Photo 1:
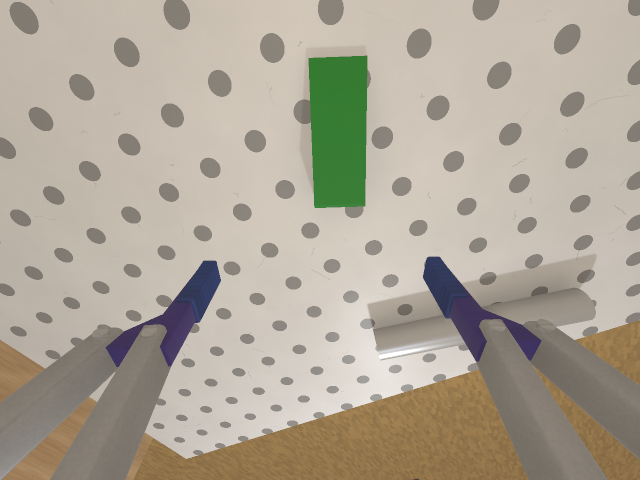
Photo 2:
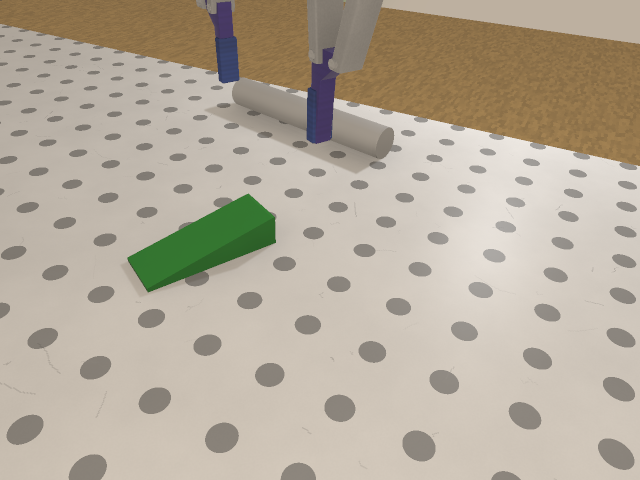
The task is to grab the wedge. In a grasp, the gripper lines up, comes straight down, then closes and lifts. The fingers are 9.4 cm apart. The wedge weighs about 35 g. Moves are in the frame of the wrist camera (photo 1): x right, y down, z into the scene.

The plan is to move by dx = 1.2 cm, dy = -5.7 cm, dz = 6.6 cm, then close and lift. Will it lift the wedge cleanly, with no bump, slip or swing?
Yes.

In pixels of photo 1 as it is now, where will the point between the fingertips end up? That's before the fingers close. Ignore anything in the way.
[338, 177]

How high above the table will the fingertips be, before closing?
0.9 cm

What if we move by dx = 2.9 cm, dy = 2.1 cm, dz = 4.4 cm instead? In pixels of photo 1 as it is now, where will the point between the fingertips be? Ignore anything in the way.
[367, 295]

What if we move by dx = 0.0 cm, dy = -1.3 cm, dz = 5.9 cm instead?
[321, 239]
